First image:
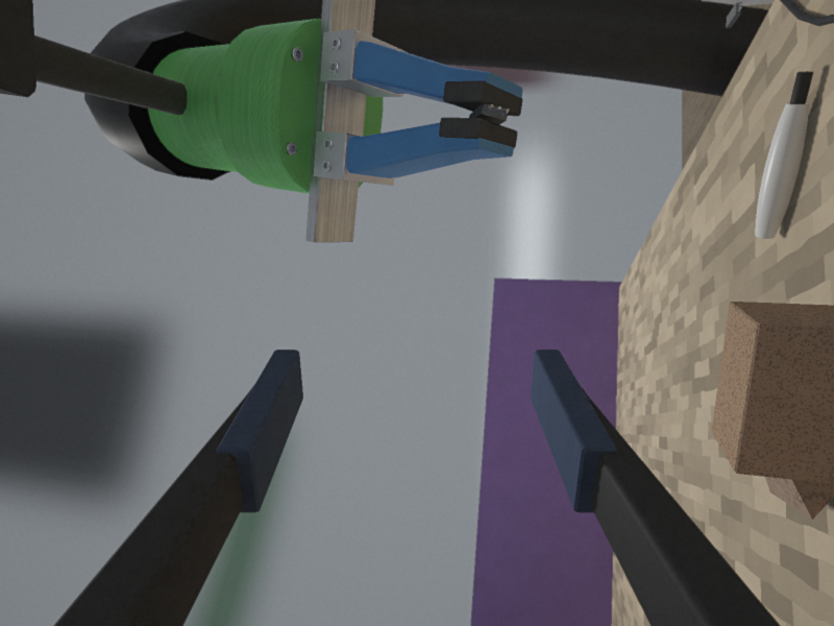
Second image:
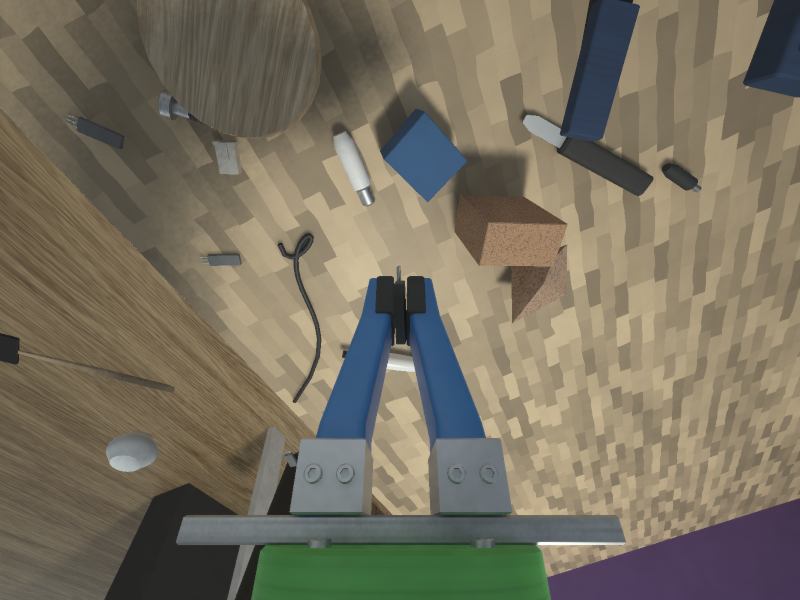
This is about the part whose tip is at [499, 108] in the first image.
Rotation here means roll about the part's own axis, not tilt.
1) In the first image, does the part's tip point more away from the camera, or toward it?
toward
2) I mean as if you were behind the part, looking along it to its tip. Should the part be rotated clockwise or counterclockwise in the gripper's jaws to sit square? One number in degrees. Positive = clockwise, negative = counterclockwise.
7
